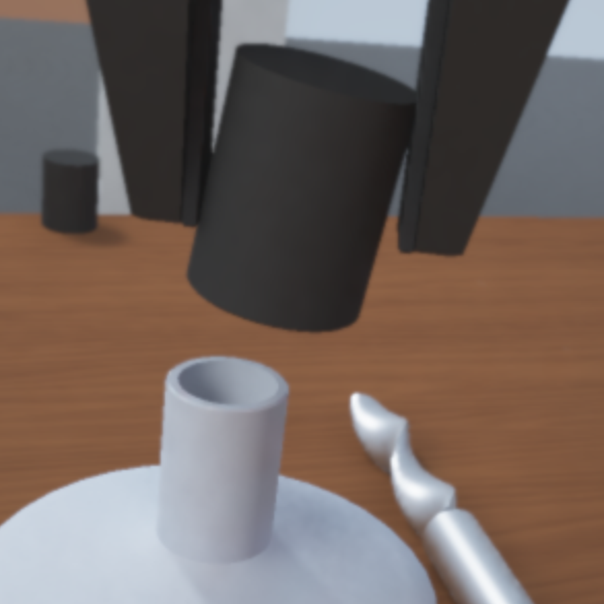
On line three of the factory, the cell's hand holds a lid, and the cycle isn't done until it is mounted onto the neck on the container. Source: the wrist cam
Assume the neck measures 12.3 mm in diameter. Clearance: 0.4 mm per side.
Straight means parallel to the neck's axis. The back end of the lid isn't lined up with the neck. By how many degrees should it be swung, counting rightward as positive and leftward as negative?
-7°
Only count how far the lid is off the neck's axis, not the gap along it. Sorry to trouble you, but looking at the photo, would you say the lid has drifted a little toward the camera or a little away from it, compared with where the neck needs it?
away
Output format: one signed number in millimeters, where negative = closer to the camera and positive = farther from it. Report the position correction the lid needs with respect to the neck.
-3.5
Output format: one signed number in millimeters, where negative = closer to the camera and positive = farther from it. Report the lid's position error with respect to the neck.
3.5
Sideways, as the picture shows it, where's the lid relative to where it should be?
Too far right
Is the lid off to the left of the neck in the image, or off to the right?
It's off to the right.
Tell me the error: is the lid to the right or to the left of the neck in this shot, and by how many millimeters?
To the right, 3.6 millimeters
